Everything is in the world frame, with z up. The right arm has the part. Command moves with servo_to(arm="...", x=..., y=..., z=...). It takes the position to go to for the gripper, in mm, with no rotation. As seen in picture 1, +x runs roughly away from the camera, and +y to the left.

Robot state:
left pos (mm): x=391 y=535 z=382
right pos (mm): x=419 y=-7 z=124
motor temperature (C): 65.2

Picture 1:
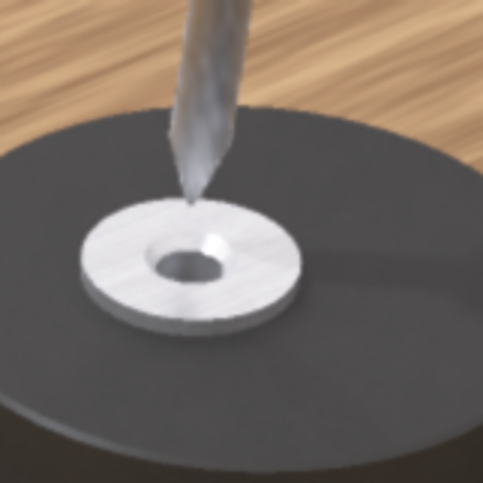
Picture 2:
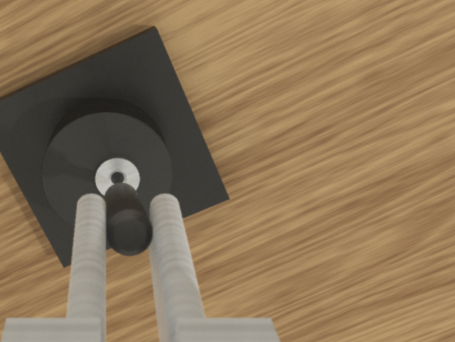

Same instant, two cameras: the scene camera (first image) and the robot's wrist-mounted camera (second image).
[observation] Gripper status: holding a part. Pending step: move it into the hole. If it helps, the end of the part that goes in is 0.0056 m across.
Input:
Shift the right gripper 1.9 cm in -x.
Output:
servo_to(arm="right", x=400, y=-7, z=124)
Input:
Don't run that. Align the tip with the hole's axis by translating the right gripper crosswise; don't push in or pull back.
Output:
servo_to(arm="right", x=418, y=-7, z=124)
